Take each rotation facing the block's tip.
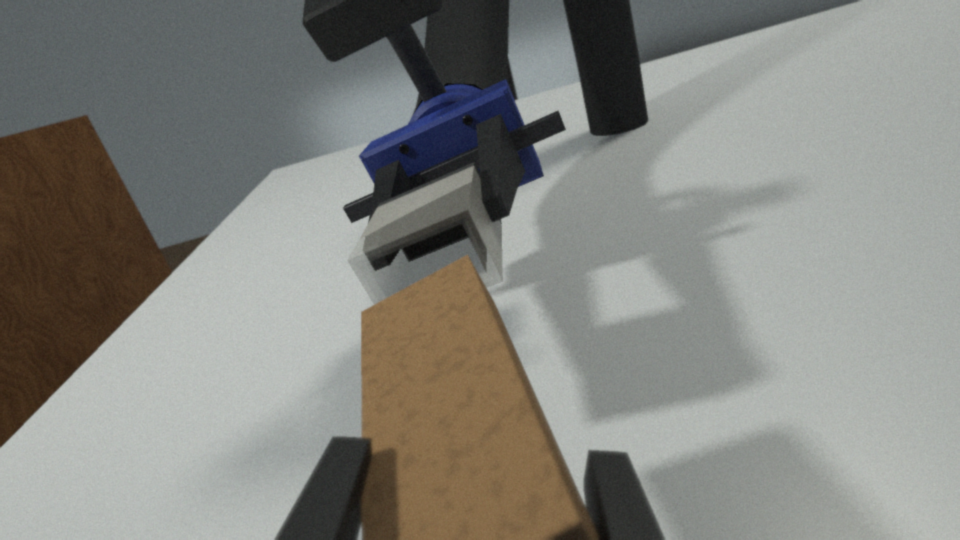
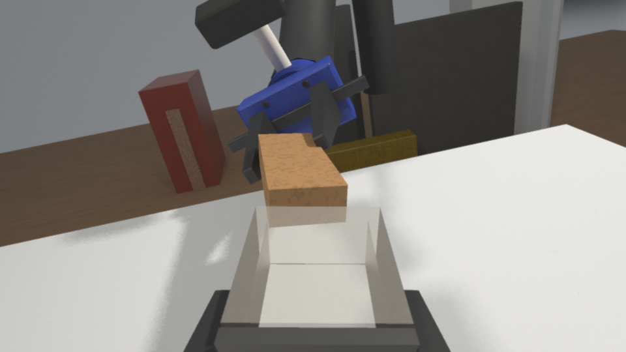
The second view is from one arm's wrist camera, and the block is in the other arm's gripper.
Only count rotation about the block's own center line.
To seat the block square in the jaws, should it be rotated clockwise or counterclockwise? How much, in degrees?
29 degrees counterclockwise
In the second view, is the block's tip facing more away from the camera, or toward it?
toward
